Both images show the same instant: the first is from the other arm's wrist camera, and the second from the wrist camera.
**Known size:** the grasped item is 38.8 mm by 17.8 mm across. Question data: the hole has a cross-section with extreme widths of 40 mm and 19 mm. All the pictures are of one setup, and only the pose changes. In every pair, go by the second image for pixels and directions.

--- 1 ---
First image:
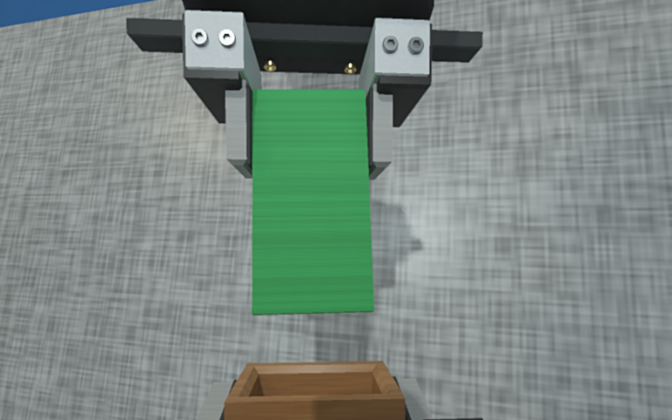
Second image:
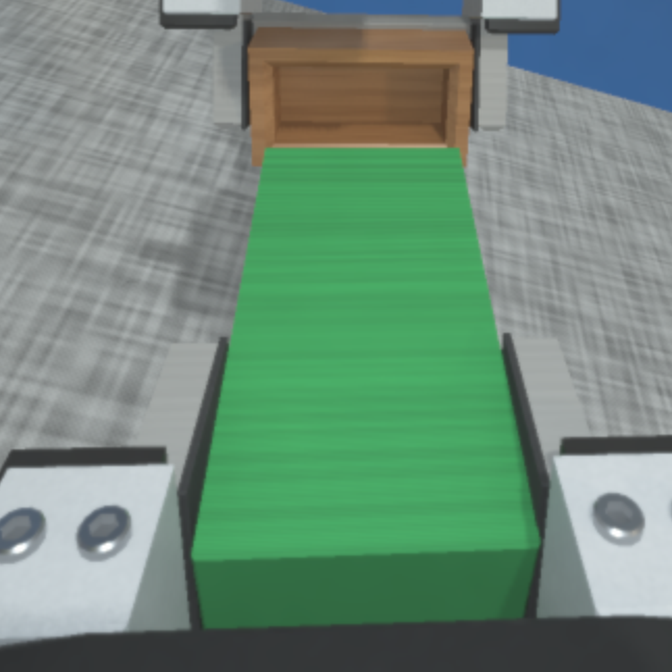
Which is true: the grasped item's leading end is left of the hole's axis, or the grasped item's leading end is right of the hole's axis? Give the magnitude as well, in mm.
1 mm right
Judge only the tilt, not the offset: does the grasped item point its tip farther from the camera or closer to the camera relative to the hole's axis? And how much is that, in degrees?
10° closer
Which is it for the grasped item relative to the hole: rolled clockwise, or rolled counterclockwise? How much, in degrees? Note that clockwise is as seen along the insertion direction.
0°
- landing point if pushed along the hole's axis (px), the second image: (363, 140)
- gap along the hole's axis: 20 mm

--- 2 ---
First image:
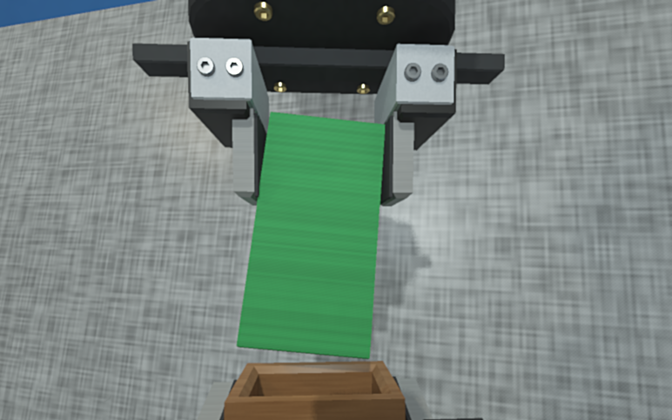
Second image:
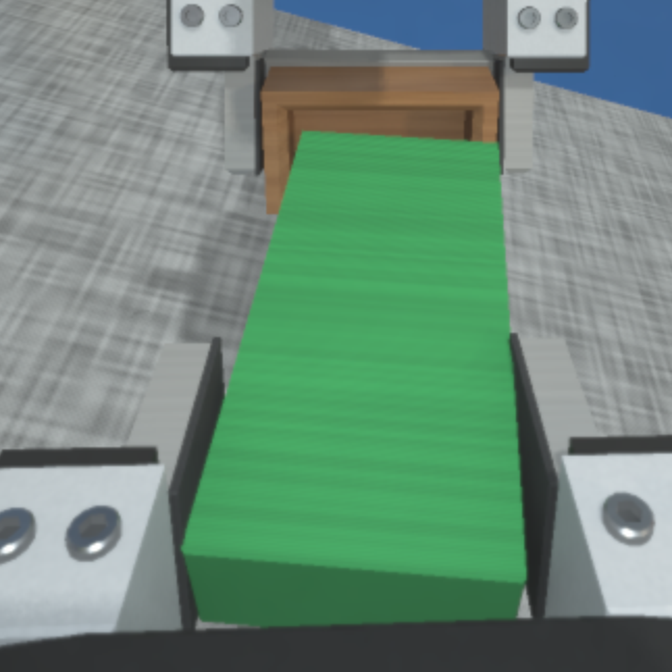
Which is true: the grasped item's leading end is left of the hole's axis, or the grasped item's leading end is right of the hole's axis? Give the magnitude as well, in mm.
4 mm right
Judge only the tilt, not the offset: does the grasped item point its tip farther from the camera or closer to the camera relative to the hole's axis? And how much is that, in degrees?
13° closer
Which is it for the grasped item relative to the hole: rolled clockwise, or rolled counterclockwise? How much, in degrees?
1° clockwise
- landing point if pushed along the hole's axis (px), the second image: (397, 148)
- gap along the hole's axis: 10 mm

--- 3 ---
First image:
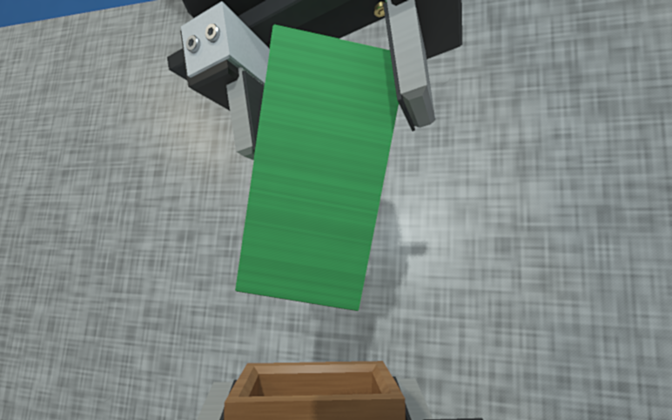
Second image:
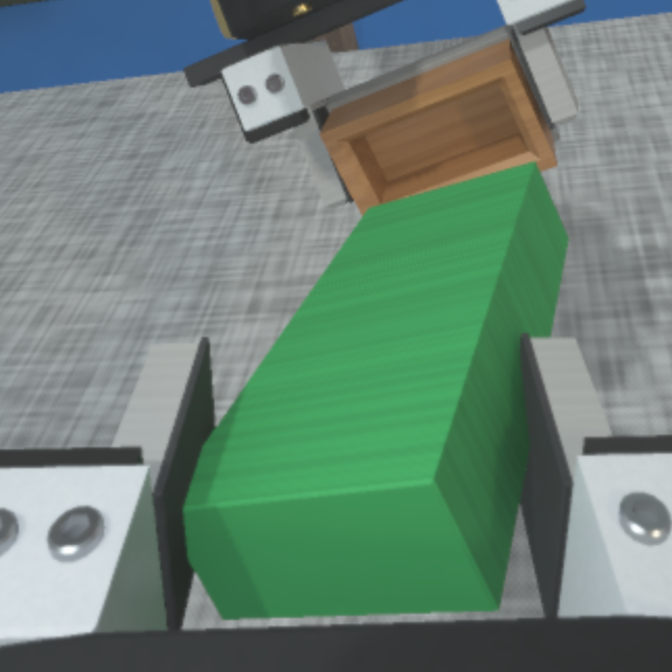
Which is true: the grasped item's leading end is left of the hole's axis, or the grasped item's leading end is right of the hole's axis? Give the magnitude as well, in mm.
8 mm right
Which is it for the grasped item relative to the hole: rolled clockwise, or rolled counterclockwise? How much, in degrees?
0°
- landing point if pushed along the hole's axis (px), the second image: (469, 164)
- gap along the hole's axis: 26 mm

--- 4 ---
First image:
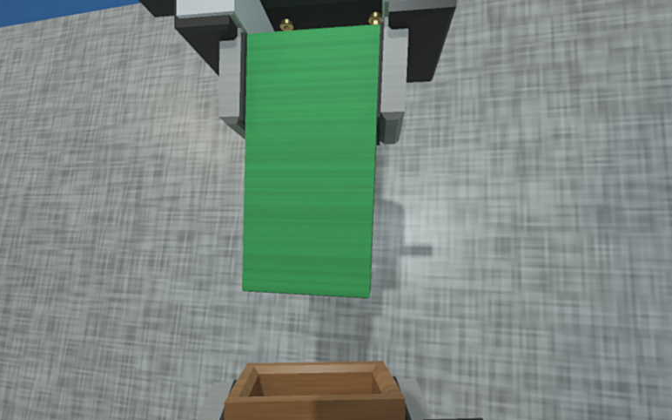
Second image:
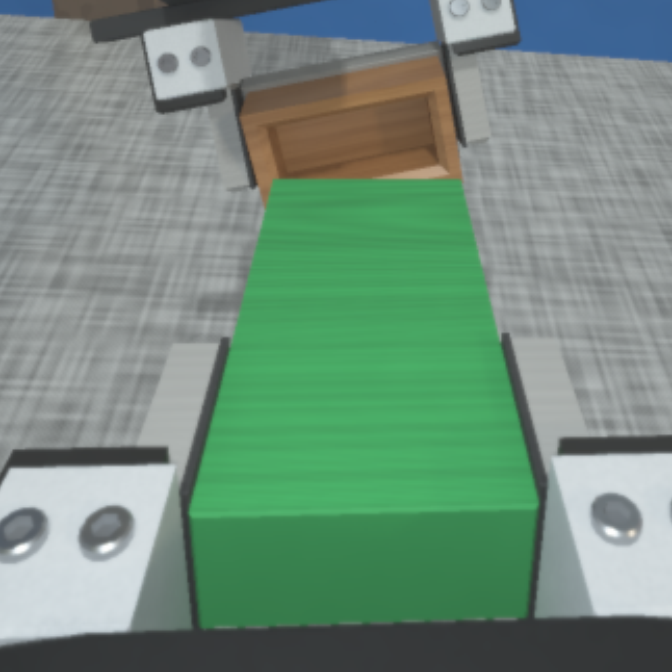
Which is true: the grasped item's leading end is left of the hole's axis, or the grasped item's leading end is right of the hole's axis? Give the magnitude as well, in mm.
2 mm right
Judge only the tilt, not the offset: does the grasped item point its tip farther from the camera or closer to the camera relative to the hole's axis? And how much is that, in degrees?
0°
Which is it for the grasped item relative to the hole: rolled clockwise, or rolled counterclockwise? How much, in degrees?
11° clockwise
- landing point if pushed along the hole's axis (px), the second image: (363, 156)
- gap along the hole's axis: 28 mm

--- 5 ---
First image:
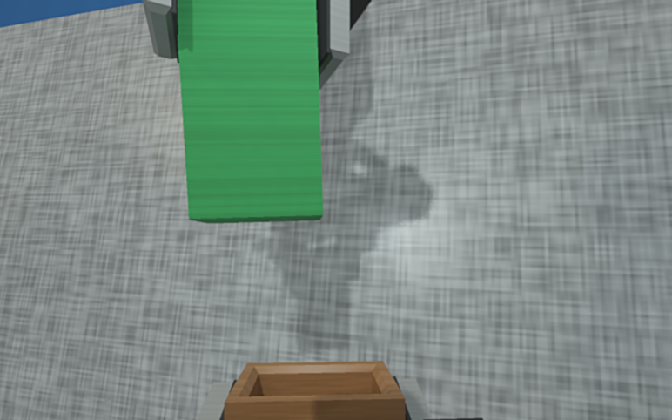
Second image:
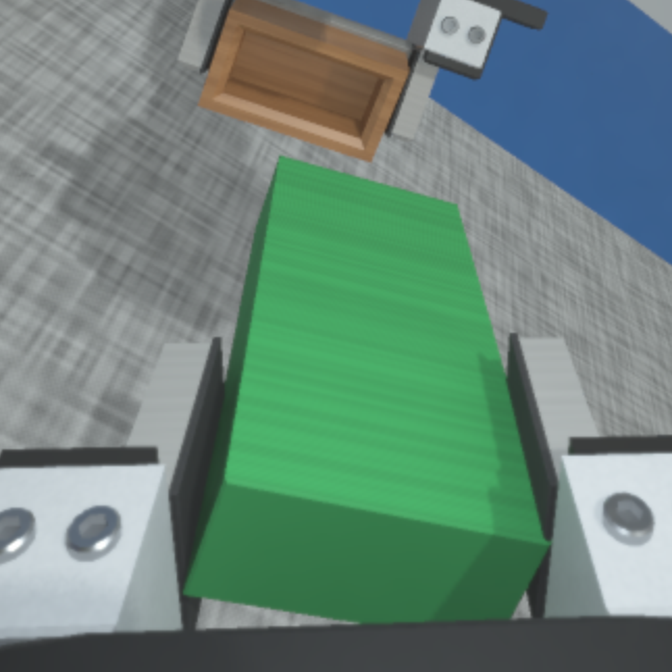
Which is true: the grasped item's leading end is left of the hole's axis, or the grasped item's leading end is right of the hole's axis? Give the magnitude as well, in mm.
16 mm right
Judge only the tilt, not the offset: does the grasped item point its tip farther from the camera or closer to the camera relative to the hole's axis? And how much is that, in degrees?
0°
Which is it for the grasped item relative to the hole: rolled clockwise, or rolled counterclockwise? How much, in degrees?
2° counterclockwise
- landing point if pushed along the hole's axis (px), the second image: (360, 117)
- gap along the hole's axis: 51 mm

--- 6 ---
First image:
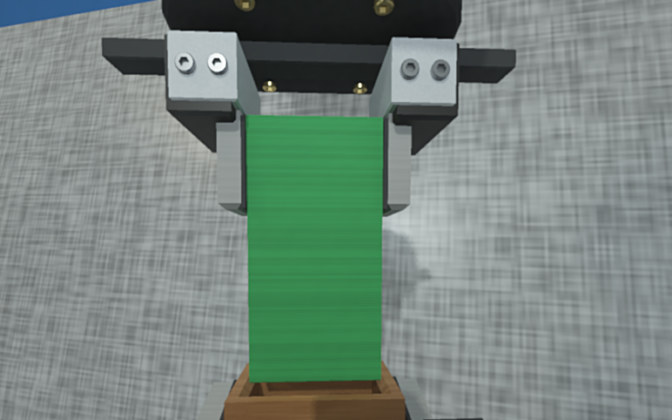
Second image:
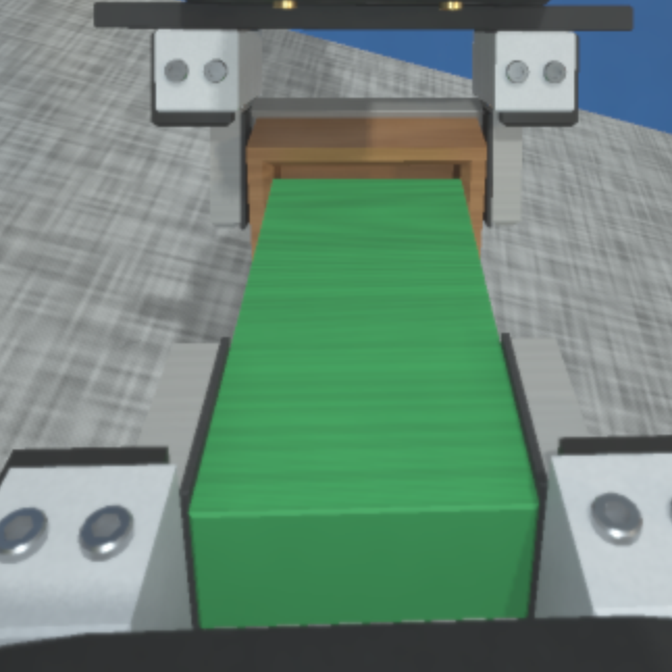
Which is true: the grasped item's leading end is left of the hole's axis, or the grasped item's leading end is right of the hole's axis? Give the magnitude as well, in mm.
0 mm
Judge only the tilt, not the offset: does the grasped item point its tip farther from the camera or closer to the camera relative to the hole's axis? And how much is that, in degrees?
0°
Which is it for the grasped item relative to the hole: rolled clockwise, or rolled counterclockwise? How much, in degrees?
0°
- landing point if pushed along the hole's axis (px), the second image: (367, 209)
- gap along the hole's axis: 3 mm
